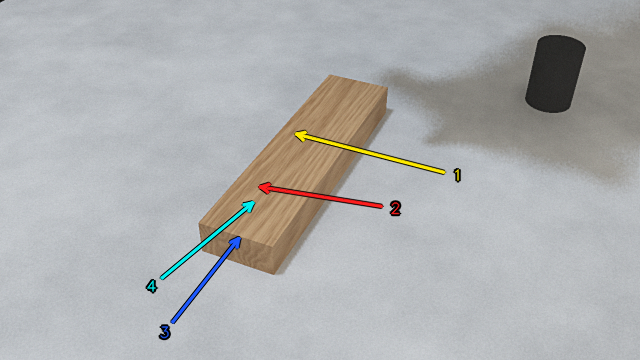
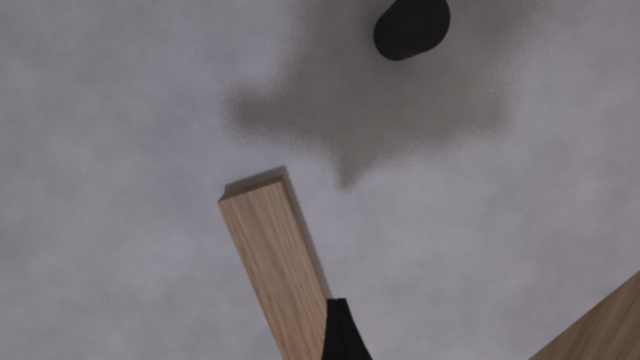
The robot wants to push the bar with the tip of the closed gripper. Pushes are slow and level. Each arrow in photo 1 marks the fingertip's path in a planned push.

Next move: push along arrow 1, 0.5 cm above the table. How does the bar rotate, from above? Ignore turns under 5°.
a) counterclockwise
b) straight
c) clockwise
a
